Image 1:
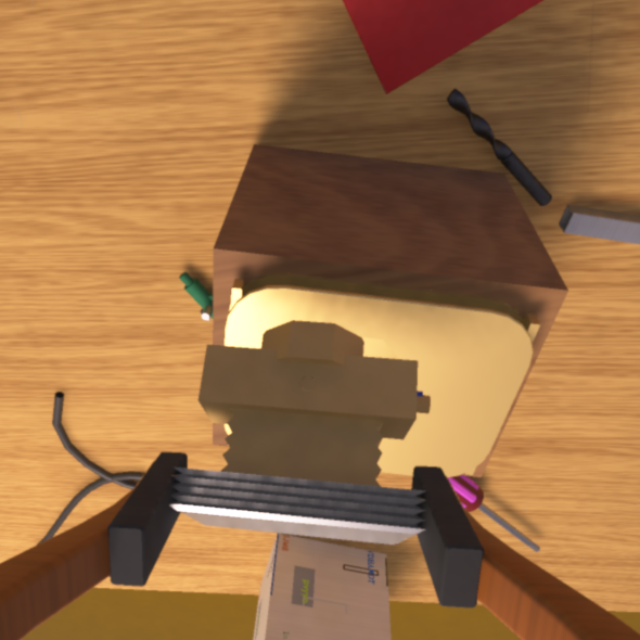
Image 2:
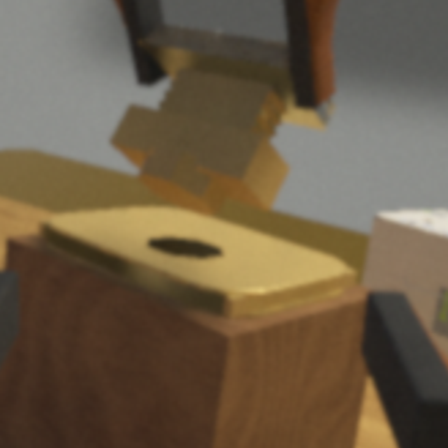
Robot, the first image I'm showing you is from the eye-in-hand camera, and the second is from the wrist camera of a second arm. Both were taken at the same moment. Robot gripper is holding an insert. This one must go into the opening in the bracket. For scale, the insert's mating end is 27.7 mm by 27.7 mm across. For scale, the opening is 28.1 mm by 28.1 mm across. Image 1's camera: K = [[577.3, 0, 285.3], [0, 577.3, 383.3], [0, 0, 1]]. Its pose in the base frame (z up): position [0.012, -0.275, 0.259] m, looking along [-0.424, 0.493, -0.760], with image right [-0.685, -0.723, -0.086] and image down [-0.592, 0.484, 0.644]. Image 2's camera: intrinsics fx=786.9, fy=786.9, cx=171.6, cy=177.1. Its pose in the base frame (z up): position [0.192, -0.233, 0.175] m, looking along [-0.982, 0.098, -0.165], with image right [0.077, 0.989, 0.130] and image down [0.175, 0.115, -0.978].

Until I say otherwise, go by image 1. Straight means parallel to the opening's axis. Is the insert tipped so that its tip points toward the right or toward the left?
Its tip points toward the right.

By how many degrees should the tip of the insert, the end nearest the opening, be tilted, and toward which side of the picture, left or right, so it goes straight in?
3° to the left

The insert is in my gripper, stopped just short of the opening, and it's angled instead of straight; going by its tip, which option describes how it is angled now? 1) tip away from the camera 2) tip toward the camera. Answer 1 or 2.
2

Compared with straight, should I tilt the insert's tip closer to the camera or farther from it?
Farther from the camera.

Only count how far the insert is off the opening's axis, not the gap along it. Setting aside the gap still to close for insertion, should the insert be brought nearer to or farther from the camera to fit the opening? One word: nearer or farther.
farther

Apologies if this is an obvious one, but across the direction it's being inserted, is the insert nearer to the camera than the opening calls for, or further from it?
nearer

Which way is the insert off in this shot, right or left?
It's off to the left.
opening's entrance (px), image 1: [358, 370]
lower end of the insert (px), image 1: [313, 341]
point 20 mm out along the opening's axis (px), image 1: [358, 409]
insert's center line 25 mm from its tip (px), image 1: [305, 427]
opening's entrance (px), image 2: [184, 247]
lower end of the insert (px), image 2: [175, 195]
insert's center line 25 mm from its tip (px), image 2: [210, 129]
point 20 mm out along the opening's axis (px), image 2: [192, 194]
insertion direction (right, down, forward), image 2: [-0.13, 0.98, 0.16]
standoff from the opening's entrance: 24.8 mm
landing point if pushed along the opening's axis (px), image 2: [165, 269]
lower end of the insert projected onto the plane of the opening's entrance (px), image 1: [317, 295]

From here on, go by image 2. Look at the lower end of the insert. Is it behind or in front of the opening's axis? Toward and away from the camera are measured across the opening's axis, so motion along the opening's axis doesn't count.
in front
